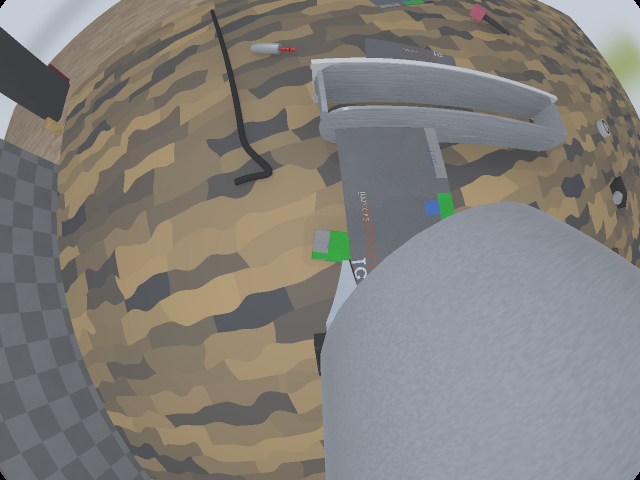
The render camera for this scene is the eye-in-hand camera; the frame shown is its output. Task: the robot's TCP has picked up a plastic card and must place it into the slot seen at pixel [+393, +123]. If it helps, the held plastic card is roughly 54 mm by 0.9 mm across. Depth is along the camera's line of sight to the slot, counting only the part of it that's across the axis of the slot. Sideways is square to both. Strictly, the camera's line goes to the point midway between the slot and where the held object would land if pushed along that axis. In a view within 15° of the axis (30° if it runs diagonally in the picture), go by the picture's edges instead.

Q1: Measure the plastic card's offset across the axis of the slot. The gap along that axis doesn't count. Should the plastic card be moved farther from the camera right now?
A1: Yes
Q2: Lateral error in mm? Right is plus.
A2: -3.8 mm
